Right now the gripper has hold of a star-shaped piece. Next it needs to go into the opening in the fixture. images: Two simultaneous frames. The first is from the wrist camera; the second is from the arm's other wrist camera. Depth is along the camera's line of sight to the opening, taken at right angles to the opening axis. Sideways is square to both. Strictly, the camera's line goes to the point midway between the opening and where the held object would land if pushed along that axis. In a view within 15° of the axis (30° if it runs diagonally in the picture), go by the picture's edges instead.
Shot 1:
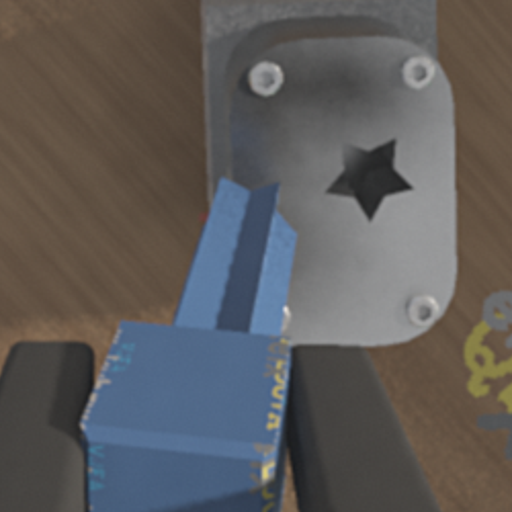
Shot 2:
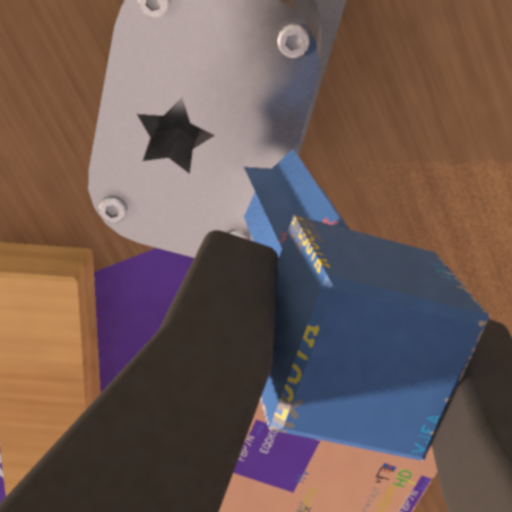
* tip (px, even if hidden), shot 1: [250, 214]
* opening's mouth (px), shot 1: [369, 176]
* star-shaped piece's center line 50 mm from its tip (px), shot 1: [196, 434]
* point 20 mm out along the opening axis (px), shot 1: [393, 217]
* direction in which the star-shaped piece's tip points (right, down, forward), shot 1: [0.16, -0.27, 0.95]
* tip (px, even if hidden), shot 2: [278, 189]
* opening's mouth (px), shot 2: [173, 136]
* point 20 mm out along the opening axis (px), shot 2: [154, 183]
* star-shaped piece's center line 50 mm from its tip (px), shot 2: [350, 322]
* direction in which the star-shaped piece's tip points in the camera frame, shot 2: [-0.14, -0.44, 0.89]
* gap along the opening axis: 12.4 mm
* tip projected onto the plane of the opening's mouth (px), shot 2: [281, 160]
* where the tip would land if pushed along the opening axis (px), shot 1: [244, 189]
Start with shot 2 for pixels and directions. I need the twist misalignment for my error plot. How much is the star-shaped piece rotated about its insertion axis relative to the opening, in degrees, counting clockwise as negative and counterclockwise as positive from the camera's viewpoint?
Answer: -3°
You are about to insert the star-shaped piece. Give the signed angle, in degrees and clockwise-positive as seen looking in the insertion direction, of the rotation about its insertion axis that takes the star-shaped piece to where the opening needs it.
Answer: -3°
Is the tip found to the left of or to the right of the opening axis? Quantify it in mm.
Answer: right, 18.8 mm
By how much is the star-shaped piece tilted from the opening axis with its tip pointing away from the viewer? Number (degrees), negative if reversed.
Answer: +9
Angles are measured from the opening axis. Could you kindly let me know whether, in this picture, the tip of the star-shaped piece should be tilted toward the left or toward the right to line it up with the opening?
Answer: The tip should be tilted toward the right.
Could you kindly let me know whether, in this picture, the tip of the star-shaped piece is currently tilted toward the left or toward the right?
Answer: The tip is tilted toward the left.
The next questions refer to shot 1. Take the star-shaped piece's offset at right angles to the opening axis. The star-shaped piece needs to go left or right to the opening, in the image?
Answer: Right
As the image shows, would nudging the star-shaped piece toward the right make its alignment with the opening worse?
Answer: No
